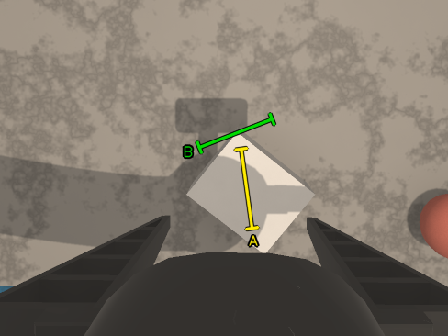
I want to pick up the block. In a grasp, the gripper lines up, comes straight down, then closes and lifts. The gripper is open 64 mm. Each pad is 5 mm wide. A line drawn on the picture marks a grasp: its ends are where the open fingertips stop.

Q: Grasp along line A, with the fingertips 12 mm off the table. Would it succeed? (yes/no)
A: no
